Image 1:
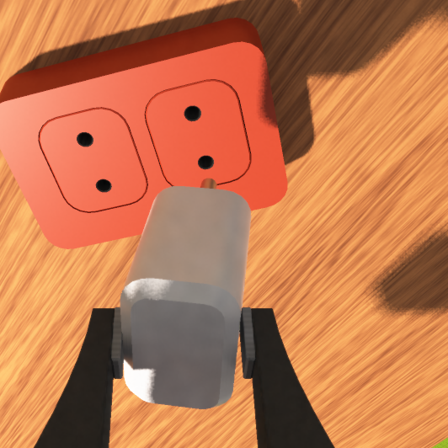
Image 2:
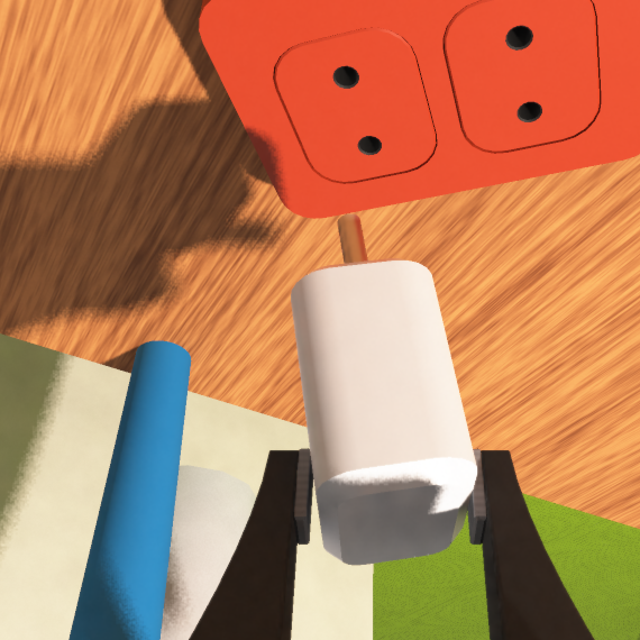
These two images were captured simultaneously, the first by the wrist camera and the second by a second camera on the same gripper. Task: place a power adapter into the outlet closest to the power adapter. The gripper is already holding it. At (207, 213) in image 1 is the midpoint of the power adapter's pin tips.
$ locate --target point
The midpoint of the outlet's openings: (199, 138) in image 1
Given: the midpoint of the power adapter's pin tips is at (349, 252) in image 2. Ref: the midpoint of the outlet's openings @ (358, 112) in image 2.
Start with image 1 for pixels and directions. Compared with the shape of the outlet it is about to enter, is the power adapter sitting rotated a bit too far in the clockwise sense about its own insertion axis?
Yes
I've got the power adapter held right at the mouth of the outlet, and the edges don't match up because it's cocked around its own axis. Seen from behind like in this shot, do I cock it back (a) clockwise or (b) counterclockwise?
b
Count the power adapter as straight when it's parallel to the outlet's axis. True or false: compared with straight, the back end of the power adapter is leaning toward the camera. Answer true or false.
true
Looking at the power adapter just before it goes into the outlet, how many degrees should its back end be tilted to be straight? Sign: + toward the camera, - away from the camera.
-4°
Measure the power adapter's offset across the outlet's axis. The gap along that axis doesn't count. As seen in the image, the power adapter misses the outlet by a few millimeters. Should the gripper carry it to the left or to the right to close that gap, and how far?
To the left, 1.1 mm
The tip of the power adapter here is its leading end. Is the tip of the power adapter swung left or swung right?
It's swung right.
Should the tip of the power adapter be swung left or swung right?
It should be swung left.
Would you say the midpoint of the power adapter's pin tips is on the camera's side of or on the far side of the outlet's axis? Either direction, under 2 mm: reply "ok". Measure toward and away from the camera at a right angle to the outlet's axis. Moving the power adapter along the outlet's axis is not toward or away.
ok
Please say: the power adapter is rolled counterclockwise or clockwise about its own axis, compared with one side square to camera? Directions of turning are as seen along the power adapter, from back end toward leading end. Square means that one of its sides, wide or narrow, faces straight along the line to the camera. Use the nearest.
counterclockwise
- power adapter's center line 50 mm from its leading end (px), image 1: (182, 331)
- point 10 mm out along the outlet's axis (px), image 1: (200, 153)
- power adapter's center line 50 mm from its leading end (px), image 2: (390, 482)
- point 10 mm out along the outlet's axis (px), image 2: (357, 142)
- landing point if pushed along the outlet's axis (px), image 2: (353, 111)
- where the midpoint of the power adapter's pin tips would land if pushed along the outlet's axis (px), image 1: (202, 139)
